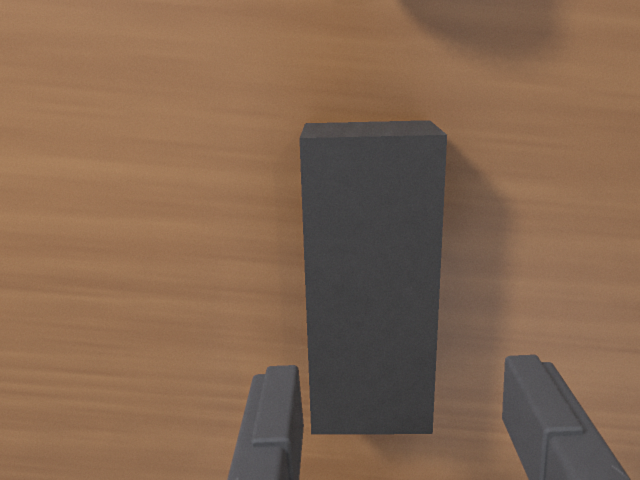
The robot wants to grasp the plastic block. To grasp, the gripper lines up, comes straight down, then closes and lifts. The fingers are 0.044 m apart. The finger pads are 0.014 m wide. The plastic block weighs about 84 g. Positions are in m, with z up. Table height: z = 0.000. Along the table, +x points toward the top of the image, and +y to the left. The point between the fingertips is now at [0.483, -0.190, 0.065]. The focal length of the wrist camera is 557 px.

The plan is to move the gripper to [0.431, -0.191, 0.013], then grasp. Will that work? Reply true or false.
false

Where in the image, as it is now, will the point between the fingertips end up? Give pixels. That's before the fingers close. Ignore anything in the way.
[381, 432]

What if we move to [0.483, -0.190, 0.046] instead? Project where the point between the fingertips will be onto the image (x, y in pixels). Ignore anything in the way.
[393, 348]

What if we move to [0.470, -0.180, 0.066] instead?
[358, 443]
